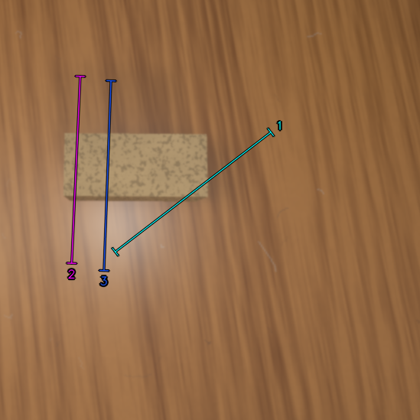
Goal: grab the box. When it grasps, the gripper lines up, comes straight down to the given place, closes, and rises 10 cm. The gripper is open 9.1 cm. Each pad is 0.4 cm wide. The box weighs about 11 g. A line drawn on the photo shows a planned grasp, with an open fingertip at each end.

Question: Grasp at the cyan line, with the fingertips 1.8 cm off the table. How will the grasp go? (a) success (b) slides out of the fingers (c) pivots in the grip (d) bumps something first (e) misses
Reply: b
